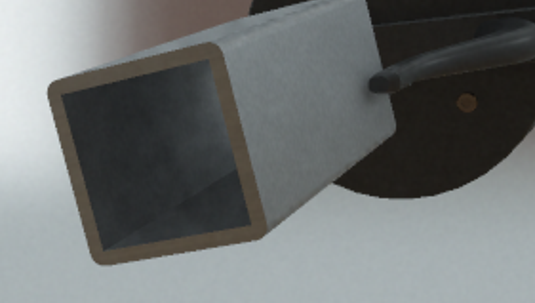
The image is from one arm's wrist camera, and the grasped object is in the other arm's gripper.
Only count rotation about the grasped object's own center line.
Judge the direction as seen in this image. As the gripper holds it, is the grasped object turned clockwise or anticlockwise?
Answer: Anticlockwise
